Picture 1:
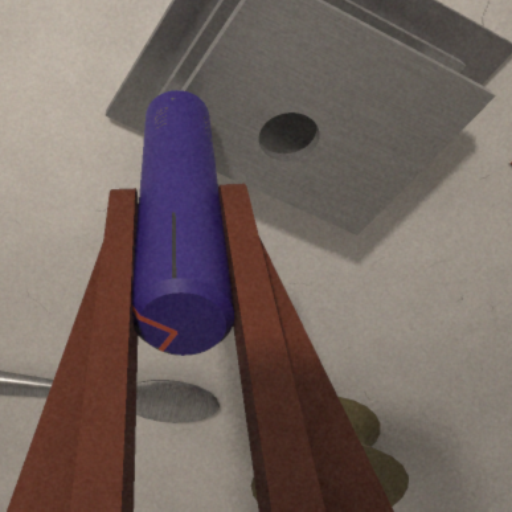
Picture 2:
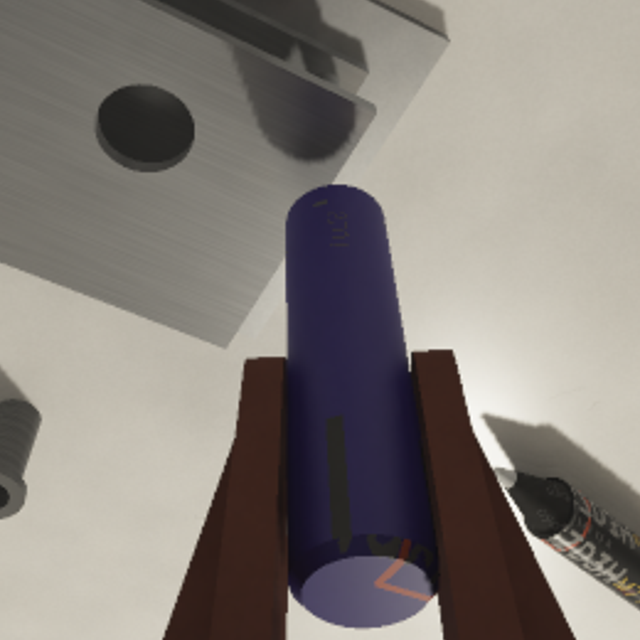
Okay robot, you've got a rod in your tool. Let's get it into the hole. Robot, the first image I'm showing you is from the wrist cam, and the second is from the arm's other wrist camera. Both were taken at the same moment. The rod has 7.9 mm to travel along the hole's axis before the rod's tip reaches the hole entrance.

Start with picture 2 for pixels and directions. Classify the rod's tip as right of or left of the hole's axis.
right
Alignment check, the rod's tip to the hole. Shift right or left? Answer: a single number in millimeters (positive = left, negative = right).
+30.8
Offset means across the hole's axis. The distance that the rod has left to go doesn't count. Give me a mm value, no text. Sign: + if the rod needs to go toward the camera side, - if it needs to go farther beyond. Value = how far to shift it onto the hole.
8.1
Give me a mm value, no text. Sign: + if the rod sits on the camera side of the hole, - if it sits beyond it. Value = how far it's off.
-8.1
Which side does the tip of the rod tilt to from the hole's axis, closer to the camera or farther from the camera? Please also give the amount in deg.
3.7 deg closer
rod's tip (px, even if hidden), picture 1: (177, 115)
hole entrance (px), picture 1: (289, 137)
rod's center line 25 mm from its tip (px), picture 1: (178, 181)
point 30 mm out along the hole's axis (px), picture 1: (317, 224)
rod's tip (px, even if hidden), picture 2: (334, 219)
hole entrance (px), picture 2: (144, 129)
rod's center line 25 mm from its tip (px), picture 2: (345, 339)
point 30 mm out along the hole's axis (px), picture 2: (108, 244)
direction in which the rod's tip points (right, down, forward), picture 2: [-0.01, -0.53, 0.85]
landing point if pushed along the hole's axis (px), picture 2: (332, 191)
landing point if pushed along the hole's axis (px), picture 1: (176, 97)
